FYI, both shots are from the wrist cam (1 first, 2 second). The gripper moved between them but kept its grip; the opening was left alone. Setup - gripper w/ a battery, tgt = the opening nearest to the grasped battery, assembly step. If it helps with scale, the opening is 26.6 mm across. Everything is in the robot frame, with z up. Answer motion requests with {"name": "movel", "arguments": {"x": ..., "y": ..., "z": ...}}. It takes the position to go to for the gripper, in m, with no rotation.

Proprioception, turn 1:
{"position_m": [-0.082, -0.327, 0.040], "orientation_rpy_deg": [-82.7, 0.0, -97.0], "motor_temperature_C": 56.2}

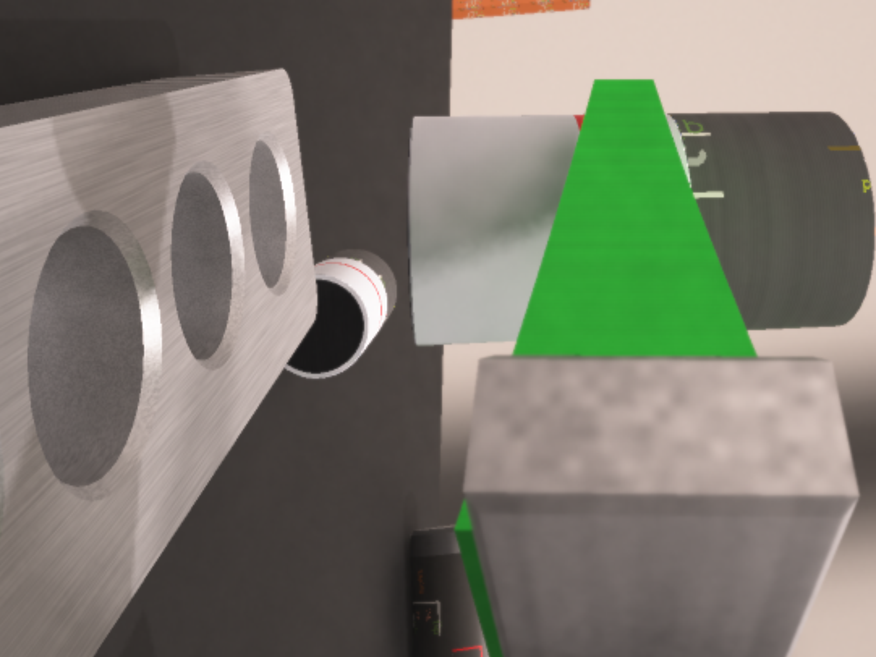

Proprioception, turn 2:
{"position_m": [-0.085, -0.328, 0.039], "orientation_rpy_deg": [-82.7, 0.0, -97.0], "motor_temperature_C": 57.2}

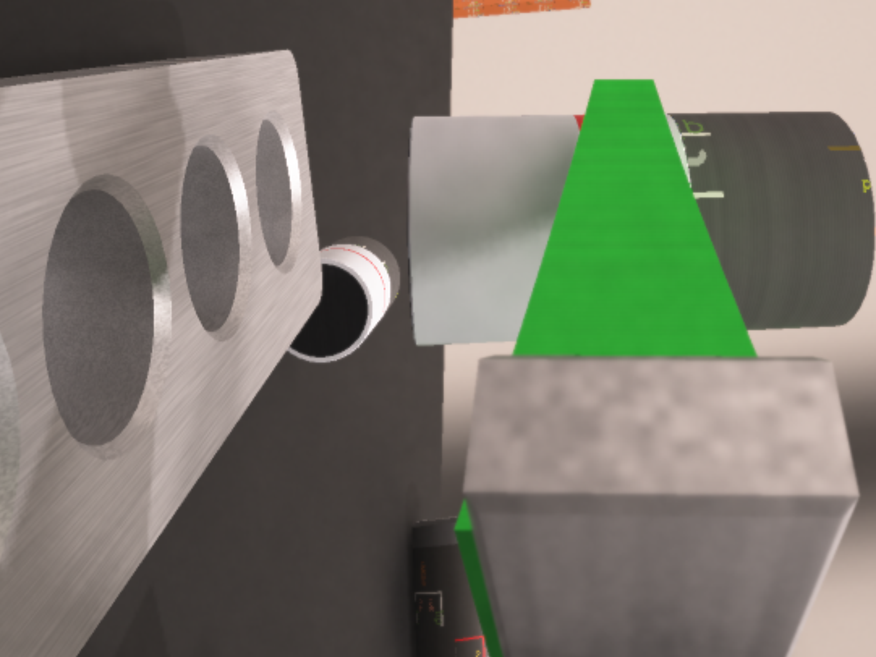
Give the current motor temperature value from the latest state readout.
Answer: 57.2 C

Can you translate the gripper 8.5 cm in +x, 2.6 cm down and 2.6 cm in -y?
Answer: {"name": "movel", "arguments": {"x": 0.000, "y": -0.354, "z": 0.013}}
